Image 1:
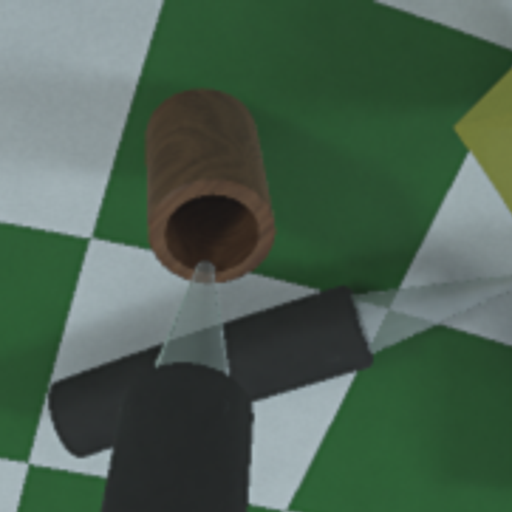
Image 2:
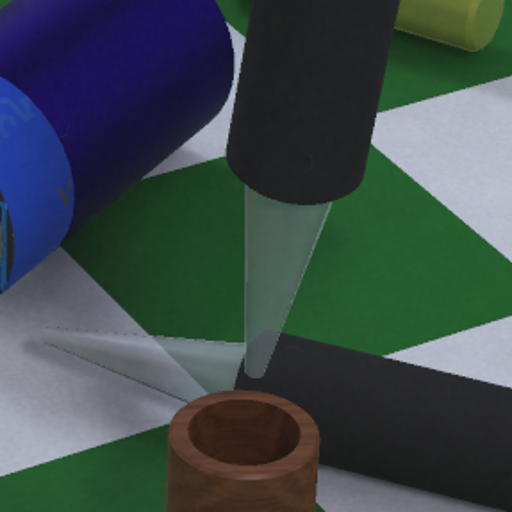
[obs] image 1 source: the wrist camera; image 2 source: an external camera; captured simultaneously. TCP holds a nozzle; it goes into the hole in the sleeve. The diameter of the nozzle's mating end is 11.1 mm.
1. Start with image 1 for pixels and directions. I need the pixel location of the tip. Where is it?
[205, 267]
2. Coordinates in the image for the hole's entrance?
[211, 234]
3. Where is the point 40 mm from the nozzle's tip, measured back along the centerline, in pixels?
[180, 466]
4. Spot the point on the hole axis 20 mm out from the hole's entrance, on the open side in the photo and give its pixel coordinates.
[220, 312]
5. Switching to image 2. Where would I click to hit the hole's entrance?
[244, 431]
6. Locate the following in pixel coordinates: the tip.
[254, 372]
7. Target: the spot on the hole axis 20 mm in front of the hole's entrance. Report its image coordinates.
[251, 294]
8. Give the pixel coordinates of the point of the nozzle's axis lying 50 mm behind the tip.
[321, 21]
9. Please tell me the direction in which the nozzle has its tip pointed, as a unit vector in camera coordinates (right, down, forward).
[-0.12, 0.80, 0.58]
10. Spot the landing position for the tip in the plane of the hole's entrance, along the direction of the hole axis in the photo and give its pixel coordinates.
[251, 438]
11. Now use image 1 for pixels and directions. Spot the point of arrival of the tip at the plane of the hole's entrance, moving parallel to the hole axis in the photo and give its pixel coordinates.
[201, 232]
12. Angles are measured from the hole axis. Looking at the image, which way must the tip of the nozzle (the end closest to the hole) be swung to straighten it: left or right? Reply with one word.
left
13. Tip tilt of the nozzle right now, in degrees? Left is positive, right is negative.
-7°
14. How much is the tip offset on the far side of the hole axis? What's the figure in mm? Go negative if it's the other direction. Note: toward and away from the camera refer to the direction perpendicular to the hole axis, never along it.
-0.5
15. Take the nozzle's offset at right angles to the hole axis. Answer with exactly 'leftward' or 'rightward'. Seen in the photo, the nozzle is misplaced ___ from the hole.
leftward
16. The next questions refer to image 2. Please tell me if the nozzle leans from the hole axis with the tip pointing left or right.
left
